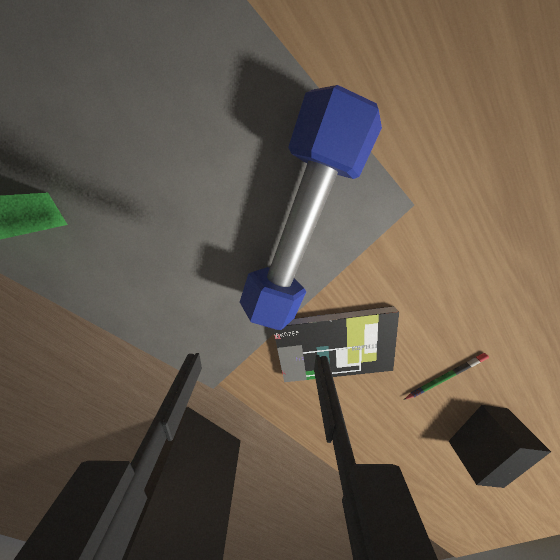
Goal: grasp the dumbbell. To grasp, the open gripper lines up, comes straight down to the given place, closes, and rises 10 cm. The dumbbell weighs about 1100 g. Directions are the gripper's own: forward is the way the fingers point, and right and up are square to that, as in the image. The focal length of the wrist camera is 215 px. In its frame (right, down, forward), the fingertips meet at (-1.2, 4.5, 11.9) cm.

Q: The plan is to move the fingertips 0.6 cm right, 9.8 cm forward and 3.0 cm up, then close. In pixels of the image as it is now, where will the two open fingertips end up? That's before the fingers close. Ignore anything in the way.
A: (239, 252) and (308, 254)

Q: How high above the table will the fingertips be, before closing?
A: 2.1 cm

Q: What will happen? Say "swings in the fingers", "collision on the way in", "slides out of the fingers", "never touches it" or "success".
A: swings in the fingers

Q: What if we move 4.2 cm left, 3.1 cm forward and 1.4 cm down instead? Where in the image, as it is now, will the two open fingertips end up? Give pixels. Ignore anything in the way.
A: (158, 341) and (247, 342)

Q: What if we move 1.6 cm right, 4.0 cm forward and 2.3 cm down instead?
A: (242, 342) and (324, 344)
